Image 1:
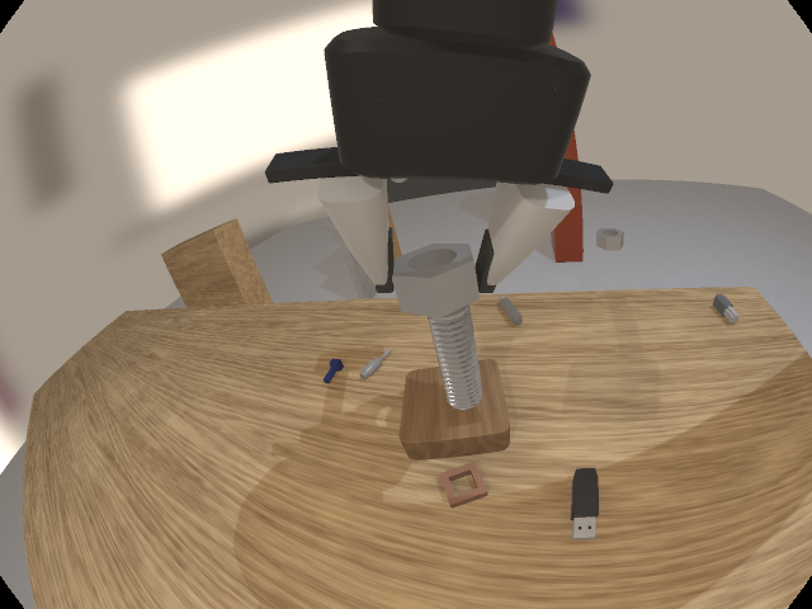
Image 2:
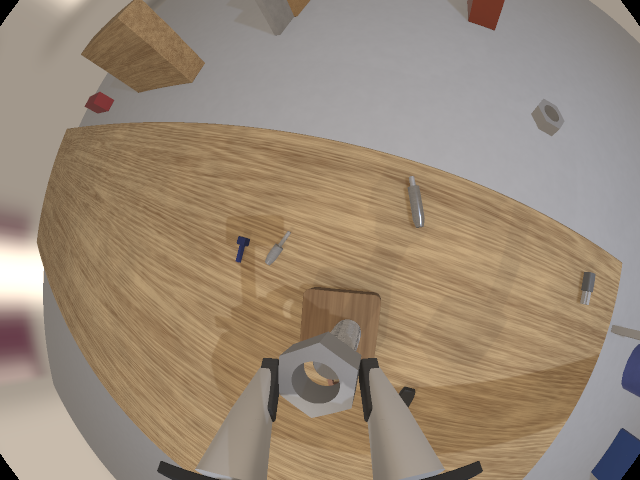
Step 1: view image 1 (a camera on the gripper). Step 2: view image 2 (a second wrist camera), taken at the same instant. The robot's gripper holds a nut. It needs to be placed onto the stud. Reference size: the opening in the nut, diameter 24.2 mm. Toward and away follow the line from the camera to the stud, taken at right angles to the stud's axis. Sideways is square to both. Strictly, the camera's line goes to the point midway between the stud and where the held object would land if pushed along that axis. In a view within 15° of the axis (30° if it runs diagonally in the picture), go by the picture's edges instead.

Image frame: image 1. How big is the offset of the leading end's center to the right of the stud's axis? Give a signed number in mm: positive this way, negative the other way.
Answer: -2.5
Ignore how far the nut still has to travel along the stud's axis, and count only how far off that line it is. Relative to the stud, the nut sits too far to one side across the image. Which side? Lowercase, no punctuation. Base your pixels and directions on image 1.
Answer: left
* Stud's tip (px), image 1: (447,305)
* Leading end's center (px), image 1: (440,294)
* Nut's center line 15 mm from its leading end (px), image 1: (434,268)
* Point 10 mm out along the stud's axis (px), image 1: (443,288)
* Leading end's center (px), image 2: (324,367)
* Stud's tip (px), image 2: (331,363)
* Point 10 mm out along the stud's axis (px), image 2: (327,370)
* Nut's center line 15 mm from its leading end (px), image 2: (317,378)
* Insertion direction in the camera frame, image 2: [0.24, 0.11, 0.96]
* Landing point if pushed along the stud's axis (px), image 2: (327,362)
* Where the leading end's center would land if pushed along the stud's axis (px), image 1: (442,306)
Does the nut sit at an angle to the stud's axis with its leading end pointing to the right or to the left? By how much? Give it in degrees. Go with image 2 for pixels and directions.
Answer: 0°
